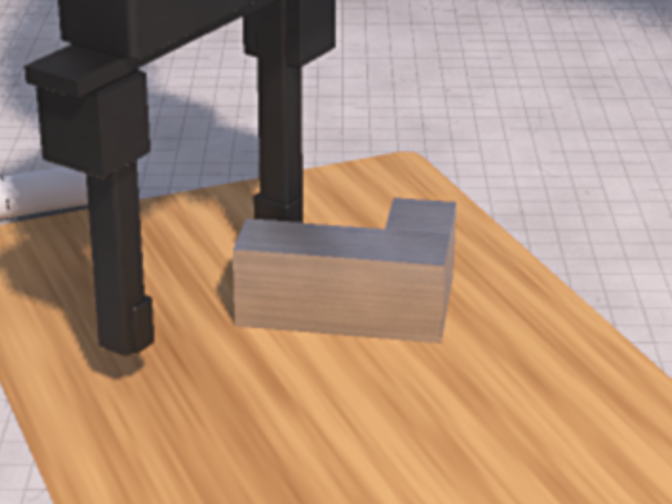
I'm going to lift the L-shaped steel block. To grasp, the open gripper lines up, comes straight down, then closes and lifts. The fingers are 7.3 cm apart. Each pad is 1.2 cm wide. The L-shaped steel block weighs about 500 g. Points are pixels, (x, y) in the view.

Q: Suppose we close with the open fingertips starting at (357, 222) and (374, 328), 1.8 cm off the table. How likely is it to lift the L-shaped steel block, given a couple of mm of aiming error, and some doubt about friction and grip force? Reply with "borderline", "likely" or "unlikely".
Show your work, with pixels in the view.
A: Way in: clear.
The fingers overlap it by 1.2 cm from their tips.
Width at the pads: 2.5 cm
Once gripped, the pads press on it about 10° from head-on.
Weight: about 500 g
Center of mass: (362, 273), 0.6 cm horizontally from the middle of where it's gripped
The pads can hold that.
Answer: likely
